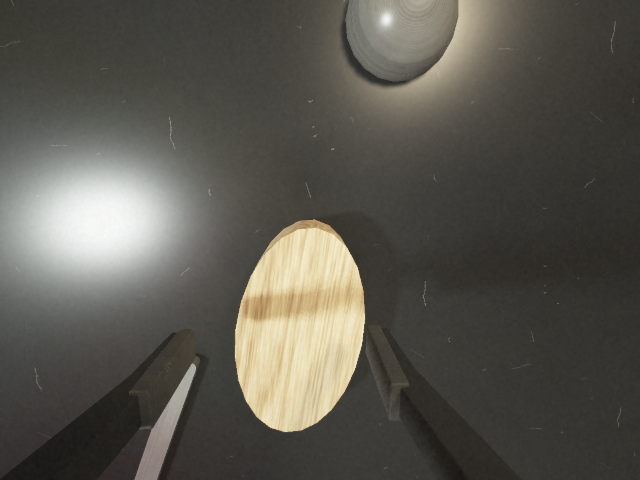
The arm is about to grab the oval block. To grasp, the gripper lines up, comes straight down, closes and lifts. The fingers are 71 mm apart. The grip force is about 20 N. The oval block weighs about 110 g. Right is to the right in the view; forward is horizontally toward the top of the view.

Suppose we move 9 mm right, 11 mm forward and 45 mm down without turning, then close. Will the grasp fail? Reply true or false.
false

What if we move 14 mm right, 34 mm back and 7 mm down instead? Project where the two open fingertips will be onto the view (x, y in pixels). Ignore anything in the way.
[236, 402] and [390, 397]

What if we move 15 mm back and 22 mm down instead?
[213, 347] and [356, 343]

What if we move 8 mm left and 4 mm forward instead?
[175, 334] and [348, 330]

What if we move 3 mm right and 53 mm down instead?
[230, 295] and [353, 293]

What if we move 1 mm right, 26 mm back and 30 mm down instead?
[219, 358] and [355, 355]

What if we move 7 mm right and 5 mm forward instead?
[210, 331] and [381, 328]

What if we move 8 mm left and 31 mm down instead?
[200, 311] and [339, 309]
